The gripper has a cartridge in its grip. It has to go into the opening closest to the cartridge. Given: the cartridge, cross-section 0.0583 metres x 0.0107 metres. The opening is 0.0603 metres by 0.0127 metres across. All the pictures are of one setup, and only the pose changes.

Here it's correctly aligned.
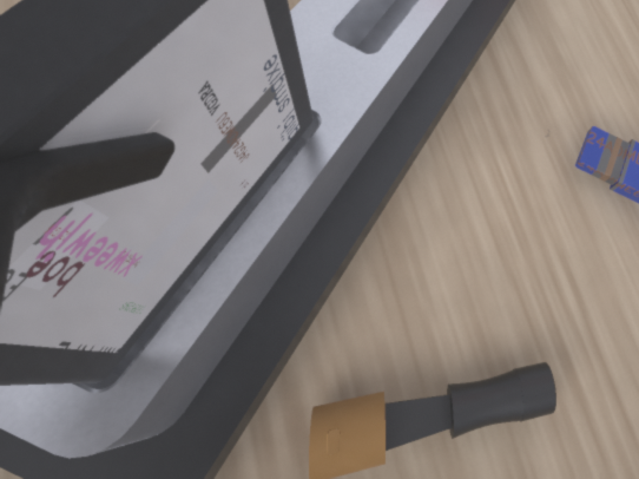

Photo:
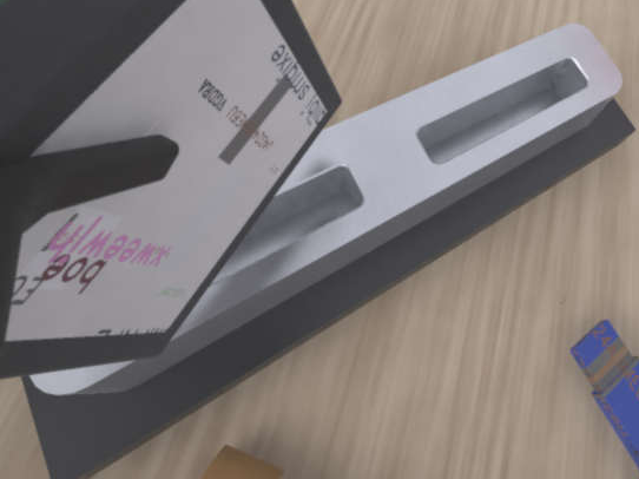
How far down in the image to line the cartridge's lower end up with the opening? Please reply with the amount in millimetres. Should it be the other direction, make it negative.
3.5
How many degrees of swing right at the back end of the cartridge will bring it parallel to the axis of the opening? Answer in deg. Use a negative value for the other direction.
7
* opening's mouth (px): [234, 242]
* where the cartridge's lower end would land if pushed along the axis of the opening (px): [258, 229]
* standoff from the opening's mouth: 24.0 mm

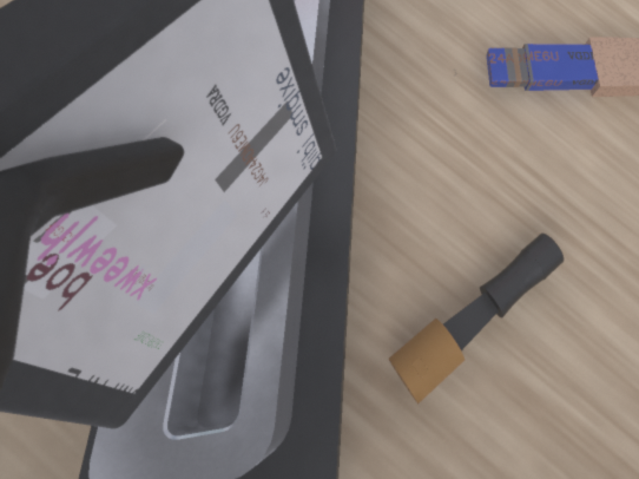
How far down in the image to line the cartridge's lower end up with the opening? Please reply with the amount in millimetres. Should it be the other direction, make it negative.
0.8
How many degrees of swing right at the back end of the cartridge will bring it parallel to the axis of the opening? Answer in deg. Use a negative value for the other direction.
6
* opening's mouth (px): [226, 273]
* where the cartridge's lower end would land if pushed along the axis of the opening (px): [245, 271]
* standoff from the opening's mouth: 21.1 mm

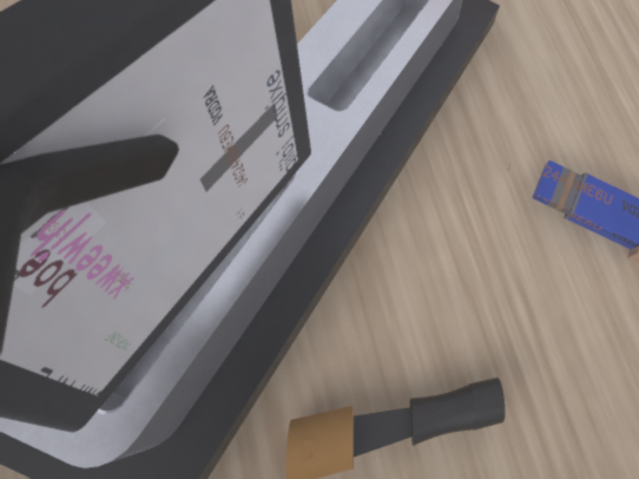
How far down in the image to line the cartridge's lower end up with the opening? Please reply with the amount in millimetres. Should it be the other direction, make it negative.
-2.6
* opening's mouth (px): [193, 265]
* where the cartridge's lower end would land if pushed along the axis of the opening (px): [229, 278]
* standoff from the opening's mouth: 31.6 mm

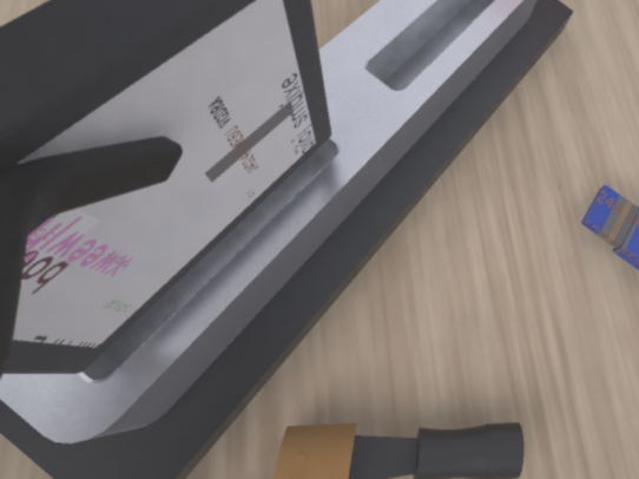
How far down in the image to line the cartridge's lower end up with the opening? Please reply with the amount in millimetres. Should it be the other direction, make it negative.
-0.1
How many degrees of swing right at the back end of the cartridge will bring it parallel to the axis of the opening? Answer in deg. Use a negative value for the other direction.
0
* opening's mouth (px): [216, 231]
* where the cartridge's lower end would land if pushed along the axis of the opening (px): [217, 231]
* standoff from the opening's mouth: 10.0 mm

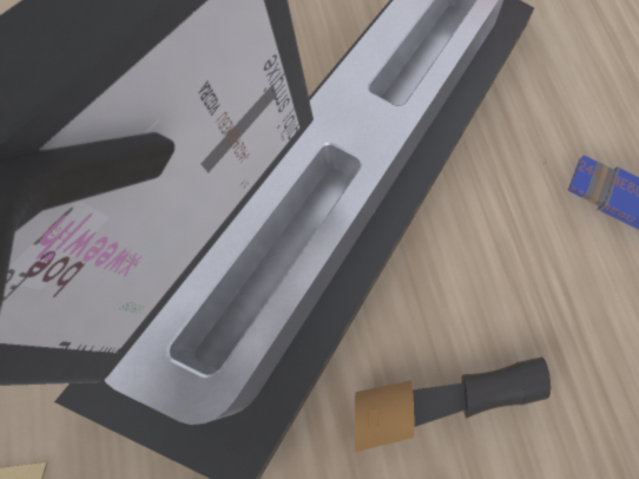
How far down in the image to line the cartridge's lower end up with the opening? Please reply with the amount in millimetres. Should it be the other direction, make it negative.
-2.1
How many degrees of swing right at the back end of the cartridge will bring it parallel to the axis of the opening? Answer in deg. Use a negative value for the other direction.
0
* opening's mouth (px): [276, 245]
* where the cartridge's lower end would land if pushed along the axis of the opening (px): [237, 251]
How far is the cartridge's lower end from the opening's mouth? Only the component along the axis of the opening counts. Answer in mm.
Unclear from nearly end-on: about 27 to 45 mm. A side view would settle it.

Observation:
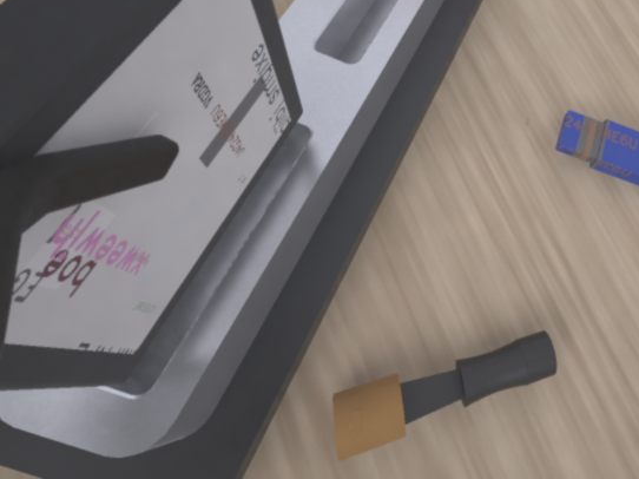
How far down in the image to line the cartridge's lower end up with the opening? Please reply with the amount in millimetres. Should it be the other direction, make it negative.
0.7
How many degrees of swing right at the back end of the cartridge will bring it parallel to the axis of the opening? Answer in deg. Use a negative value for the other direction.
0
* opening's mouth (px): [214, 234]
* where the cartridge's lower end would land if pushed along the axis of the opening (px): [216, 230]
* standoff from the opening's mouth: 11.5 mm

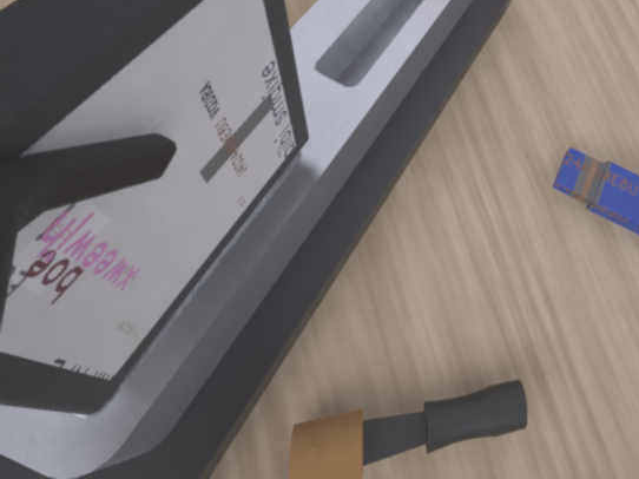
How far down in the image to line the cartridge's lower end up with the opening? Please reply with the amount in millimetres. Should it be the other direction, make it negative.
-0.2
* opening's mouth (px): [188, 251]
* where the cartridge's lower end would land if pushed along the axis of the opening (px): [214, 254]
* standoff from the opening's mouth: 14.1 mm
